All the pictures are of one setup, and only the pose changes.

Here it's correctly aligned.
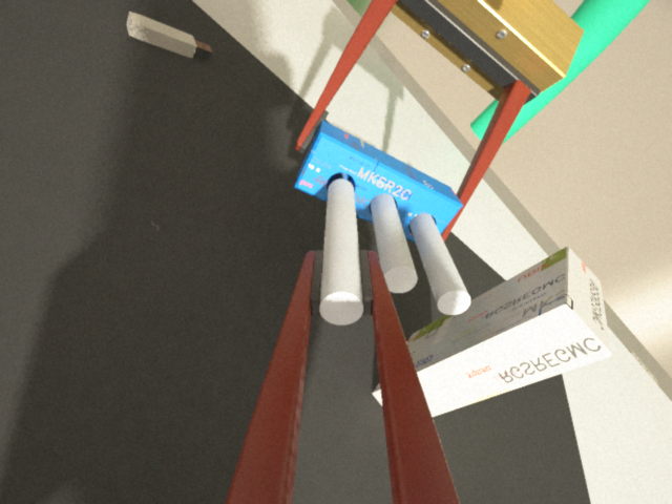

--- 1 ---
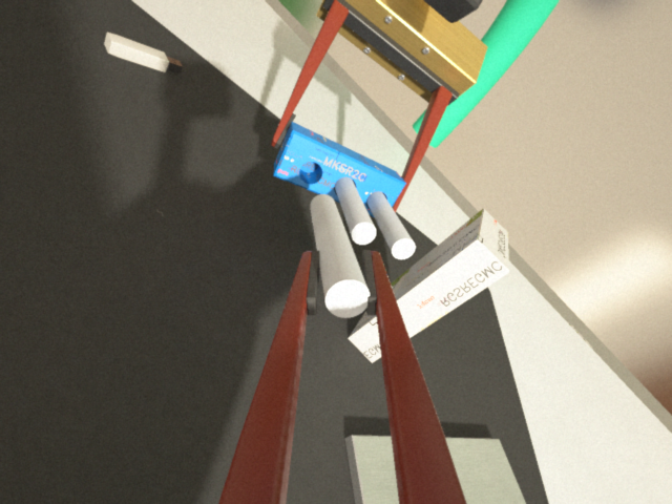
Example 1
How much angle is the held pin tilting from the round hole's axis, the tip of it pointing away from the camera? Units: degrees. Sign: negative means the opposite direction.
+7

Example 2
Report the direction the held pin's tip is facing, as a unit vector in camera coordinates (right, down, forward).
[-0.12, -0.43, 0.90]

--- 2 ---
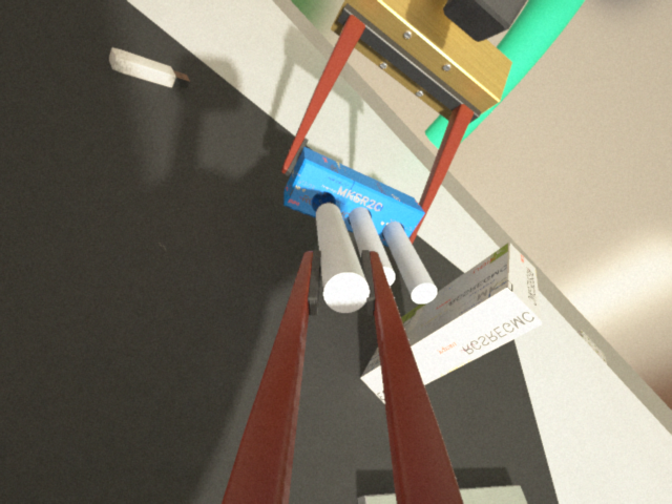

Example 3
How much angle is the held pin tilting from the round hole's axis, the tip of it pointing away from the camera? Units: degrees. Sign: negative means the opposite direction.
+12

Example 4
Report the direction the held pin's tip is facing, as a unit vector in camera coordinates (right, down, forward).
[-0.08, -0.36, 0.93]

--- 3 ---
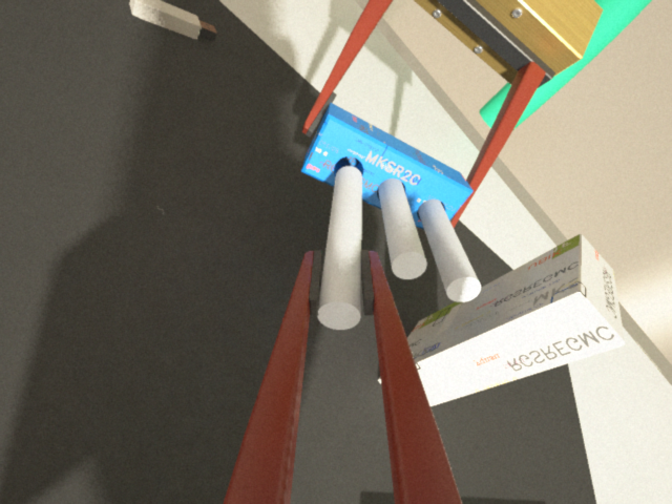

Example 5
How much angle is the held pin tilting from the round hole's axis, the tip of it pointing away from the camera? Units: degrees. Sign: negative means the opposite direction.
-5

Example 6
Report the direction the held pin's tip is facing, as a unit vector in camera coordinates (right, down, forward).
[0.06, -0.64, 0.76]

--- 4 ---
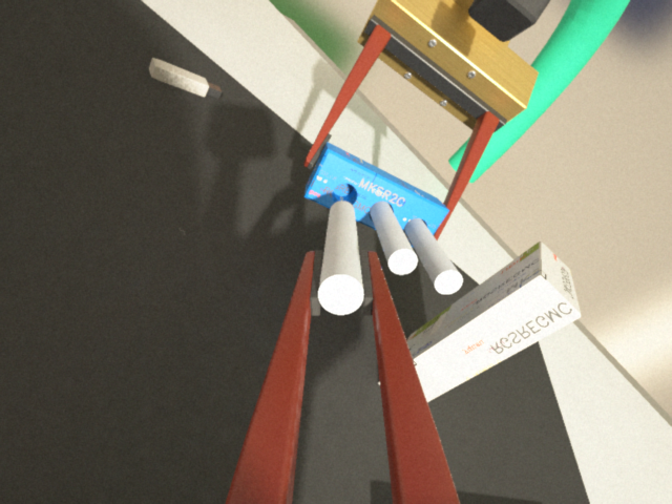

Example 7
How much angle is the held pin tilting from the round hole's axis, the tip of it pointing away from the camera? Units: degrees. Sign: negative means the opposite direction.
+5

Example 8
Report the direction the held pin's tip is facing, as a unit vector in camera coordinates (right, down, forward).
[0.02, -0.38, 0.93]

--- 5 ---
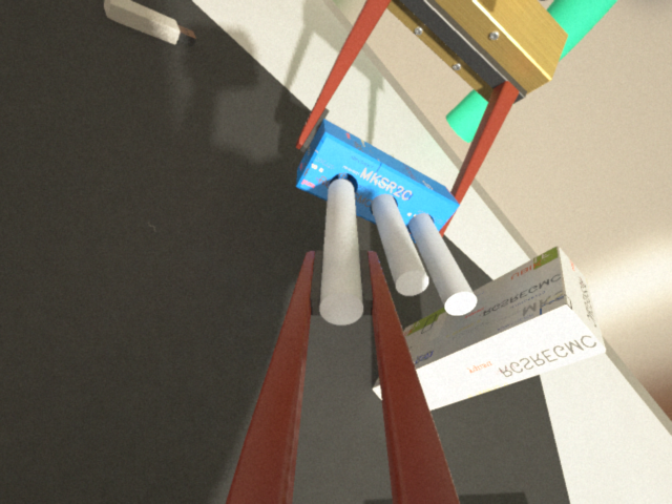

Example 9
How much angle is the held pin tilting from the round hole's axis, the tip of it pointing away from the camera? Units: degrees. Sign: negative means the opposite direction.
+3

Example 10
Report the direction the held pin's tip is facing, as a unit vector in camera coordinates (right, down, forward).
[0.01, -0.55, 0.84]

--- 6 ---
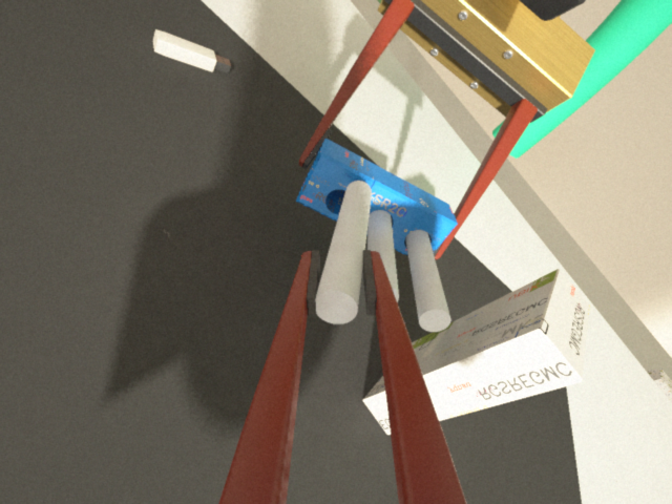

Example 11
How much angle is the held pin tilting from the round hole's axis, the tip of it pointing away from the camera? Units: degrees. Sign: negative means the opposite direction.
0

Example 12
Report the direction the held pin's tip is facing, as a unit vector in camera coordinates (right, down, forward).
[0.13, -0.53, 0.83]
